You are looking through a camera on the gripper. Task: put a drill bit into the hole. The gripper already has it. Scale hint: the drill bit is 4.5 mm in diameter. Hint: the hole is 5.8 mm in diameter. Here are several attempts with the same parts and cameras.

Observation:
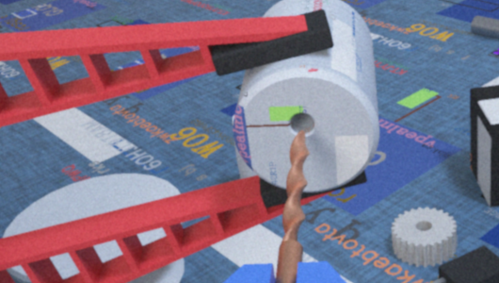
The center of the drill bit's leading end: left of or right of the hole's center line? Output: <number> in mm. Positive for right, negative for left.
0.0
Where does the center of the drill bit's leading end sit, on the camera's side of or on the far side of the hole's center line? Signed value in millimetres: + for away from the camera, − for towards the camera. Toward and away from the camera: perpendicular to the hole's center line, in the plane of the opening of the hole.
0.0
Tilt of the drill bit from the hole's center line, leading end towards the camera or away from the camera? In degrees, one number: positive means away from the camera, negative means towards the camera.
0.0
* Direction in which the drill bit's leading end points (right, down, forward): [-0.02, -0.57, 0.82]

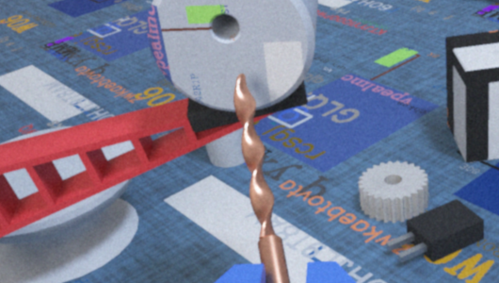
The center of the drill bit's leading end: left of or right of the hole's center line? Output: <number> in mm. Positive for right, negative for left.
5.8
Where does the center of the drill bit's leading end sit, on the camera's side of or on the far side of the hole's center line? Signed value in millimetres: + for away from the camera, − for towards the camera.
7.9
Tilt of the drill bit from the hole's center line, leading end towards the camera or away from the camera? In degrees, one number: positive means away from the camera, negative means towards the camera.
-17.4
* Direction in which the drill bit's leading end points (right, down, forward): [-0.22, -0.83, 0.52]

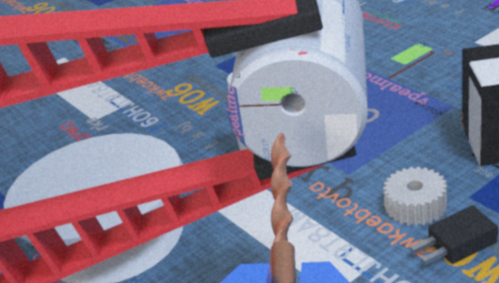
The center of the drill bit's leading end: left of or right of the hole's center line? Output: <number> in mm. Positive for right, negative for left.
-2.0
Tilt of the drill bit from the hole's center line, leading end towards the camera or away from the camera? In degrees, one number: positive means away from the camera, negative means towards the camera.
6.0
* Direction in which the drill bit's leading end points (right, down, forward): [-0.10, -0.56, 0.82]

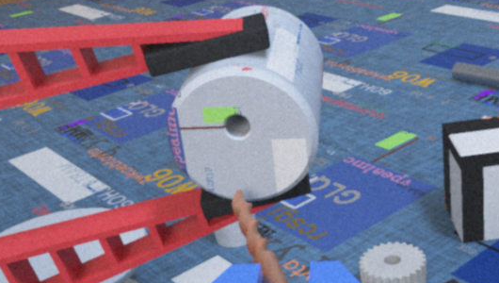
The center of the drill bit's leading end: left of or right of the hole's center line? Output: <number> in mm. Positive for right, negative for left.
4.5
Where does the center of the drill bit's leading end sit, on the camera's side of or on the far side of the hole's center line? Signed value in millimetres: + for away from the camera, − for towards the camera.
16.0
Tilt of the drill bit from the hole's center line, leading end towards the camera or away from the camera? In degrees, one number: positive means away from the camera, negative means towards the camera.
17.2
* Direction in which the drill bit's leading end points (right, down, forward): [-0.29, -0.27, 0.92]

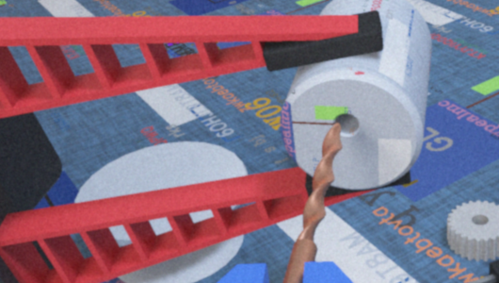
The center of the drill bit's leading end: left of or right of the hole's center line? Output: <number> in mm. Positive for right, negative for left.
-1.9
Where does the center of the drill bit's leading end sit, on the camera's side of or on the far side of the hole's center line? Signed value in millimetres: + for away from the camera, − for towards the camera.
-3.3
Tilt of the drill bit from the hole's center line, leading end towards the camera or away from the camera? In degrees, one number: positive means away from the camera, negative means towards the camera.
0.0
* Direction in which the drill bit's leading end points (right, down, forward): [0.12, -0.61, 0.79]

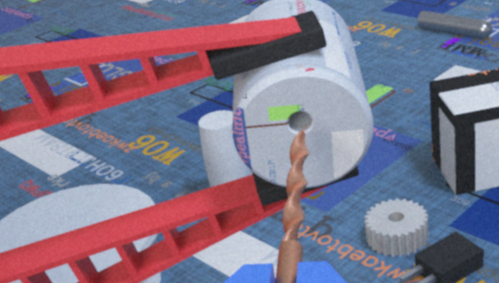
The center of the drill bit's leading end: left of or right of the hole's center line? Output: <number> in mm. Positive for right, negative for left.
-0.2
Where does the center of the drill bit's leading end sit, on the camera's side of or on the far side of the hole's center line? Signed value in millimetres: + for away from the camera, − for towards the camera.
-2.9
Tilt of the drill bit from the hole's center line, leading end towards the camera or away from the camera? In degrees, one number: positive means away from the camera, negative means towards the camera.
0.4
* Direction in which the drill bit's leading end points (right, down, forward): [-0.02, -0.57, 0.82]

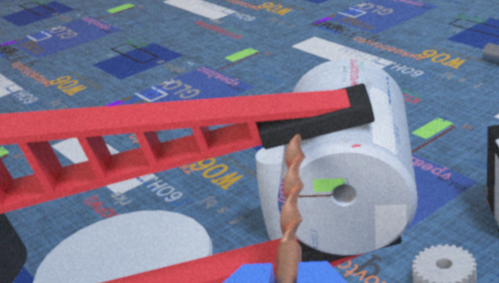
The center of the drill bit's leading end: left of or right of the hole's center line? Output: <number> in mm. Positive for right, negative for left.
-11.8
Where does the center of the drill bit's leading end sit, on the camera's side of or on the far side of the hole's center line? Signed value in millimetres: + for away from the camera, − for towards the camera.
-16.3
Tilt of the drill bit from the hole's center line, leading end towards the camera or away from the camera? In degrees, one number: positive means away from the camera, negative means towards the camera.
1.2
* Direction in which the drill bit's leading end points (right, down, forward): [-0.04, -0.55, 0.83]

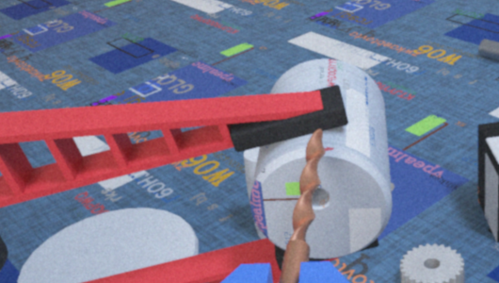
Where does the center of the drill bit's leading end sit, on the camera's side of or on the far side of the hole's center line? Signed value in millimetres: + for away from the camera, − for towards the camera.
-17.8
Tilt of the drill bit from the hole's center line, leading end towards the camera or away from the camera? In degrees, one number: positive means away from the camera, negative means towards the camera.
-0.5
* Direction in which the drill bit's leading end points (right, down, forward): [0.05, -0.58, 0.81]
